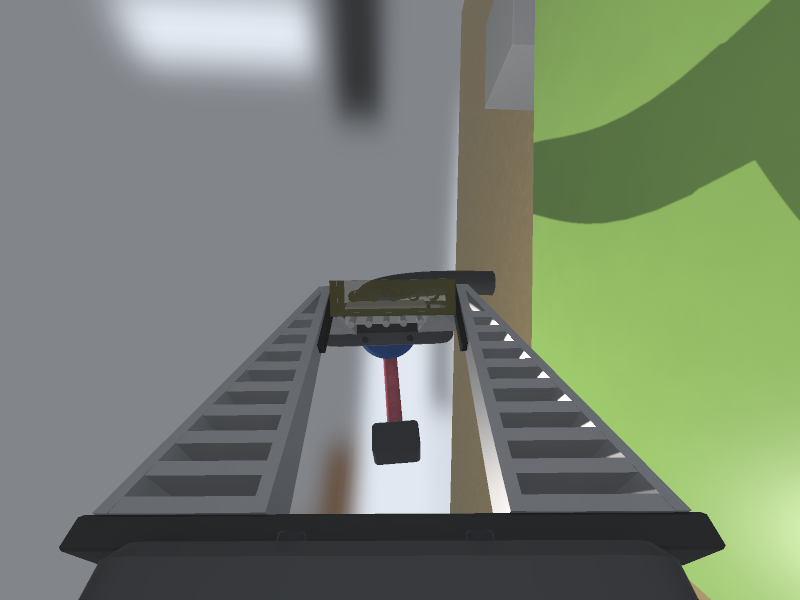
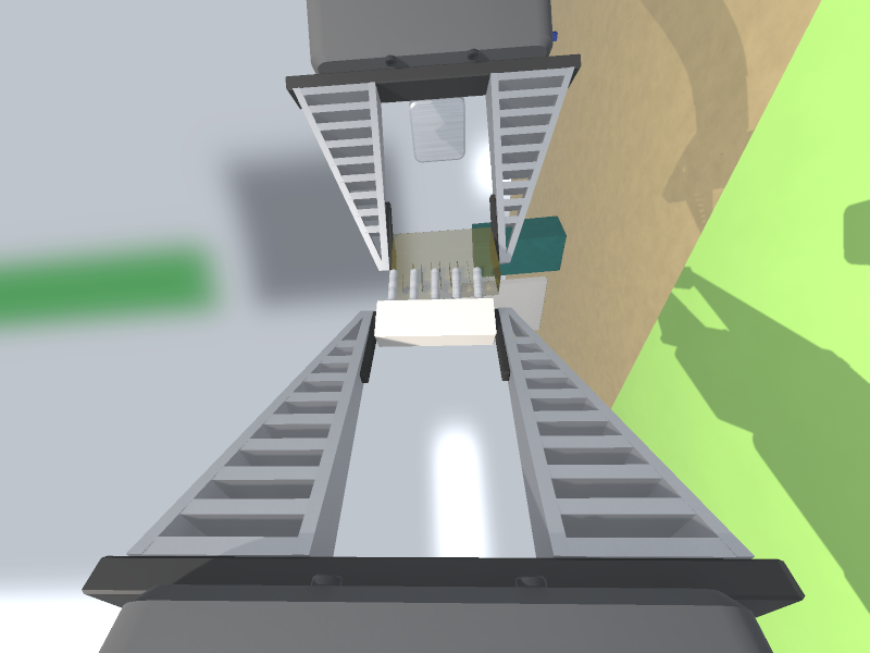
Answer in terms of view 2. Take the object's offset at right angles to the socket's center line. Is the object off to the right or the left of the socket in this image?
The left

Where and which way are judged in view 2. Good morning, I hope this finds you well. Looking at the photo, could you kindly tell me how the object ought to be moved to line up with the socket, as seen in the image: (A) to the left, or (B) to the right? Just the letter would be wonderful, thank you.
B

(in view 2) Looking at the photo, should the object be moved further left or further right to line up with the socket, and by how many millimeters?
Further right, 4 mm

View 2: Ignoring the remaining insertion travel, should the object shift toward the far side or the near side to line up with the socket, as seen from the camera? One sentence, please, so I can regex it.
It should shift toward the far side.

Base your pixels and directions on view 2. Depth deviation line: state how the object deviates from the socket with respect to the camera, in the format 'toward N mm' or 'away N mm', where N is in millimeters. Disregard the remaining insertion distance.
toward 14 mm

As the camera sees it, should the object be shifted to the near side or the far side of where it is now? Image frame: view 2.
the far side

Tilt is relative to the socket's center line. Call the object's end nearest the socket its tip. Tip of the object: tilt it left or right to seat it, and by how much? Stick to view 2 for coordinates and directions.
Left by 3°

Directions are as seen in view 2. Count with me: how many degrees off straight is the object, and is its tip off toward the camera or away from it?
9 degrees, toward the camera.

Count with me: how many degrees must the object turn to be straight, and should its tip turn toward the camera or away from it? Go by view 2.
9 degrees, away from the camera.
